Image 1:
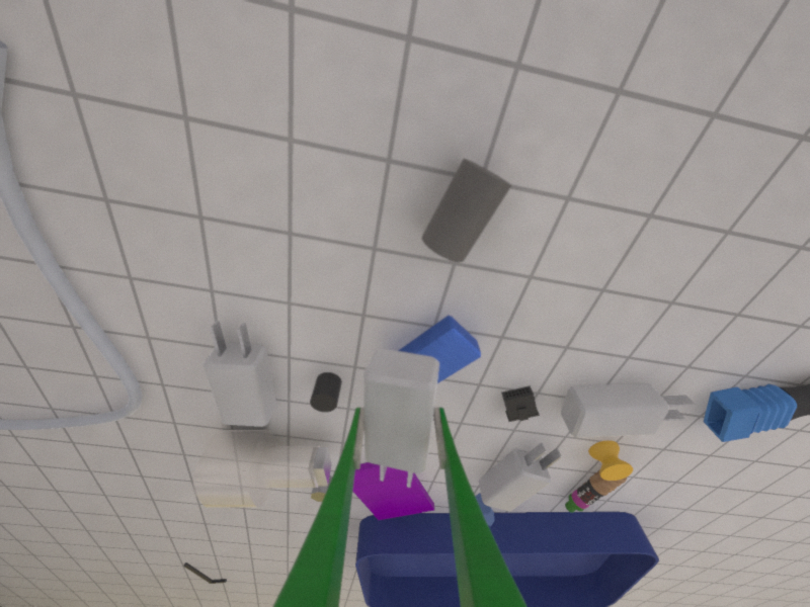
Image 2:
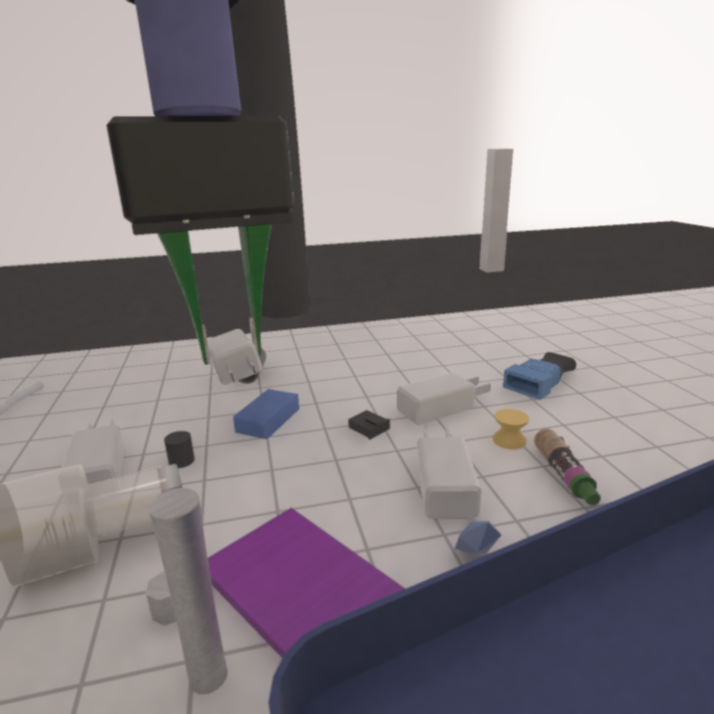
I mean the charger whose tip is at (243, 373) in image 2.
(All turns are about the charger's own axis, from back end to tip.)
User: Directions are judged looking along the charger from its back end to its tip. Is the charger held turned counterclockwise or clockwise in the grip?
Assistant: clockwise

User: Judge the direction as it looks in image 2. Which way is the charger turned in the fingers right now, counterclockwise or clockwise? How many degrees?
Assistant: counterclockwise, 12 degrees

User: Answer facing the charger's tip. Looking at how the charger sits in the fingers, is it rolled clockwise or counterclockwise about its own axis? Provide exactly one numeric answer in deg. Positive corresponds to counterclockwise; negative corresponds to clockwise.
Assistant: 12
